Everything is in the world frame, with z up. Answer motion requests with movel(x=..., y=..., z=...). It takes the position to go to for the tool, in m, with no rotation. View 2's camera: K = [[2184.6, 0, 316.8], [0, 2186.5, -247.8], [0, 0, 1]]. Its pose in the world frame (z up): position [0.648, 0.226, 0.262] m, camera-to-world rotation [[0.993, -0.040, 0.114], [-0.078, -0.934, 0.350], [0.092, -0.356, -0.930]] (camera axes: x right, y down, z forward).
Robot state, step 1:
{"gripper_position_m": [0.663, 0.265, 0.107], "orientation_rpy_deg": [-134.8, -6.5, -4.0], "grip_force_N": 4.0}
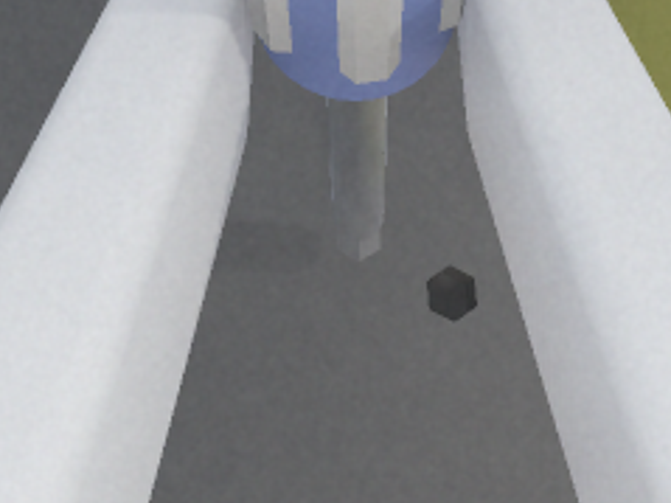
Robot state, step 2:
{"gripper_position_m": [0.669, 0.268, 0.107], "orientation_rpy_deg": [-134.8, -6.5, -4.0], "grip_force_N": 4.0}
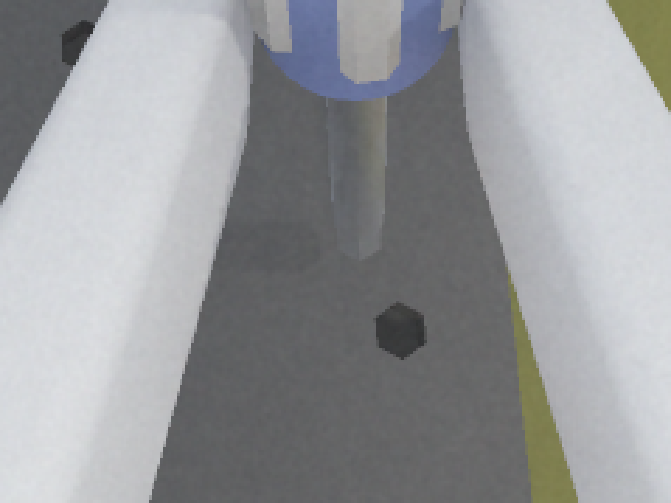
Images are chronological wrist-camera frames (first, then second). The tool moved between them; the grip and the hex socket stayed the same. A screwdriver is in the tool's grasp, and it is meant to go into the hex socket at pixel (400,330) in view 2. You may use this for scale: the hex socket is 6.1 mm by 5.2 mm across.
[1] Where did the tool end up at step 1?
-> [0.663, 0.265, 0.107]
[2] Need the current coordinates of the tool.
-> [0.669, 0.268, 0.107]
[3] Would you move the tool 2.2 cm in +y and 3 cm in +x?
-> movel(x=0.699, y=0.290, z=0.107)
